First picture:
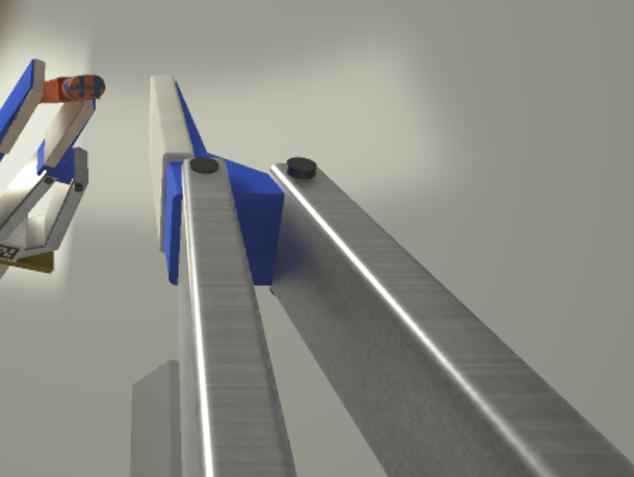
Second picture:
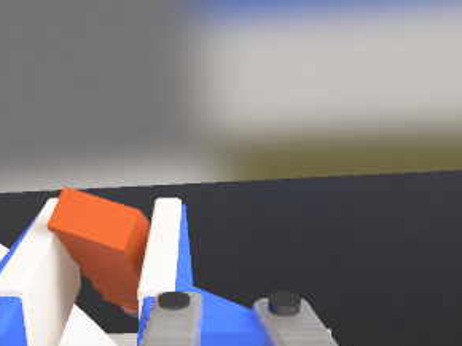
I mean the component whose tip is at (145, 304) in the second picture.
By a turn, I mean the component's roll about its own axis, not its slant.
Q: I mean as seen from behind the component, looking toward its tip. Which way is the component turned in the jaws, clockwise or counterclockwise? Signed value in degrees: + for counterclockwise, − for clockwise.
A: -20

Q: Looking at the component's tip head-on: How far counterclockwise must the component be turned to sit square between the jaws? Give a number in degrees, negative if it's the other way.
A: -20

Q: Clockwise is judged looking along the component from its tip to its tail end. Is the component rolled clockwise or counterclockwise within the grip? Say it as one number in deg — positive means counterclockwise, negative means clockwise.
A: 20
